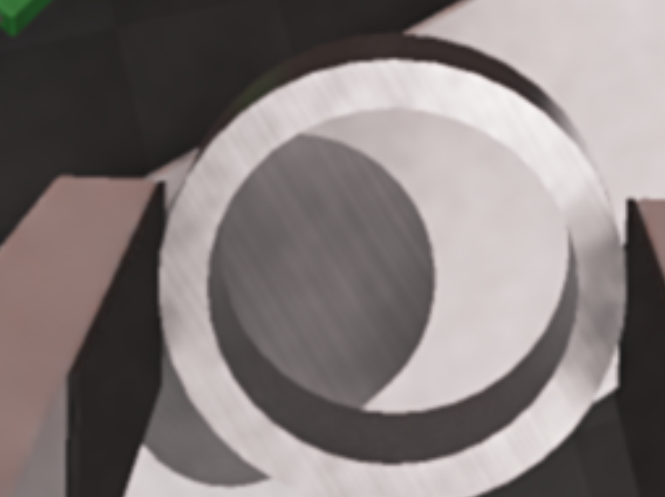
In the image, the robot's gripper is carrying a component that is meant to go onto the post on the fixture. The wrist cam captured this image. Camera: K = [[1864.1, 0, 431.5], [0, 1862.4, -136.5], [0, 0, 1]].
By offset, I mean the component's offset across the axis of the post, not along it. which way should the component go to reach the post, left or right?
left
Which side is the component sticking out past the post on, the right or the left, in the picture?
right
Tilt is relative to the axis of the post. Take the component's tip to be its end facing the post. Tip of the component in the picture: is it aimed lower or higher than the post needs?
higher
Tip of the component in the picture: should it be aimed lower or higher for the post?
lower
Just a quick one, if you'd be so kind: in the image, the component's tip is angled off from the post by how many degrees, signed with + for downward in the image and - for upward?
-31°
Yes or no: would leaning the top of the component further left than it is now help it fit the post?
no
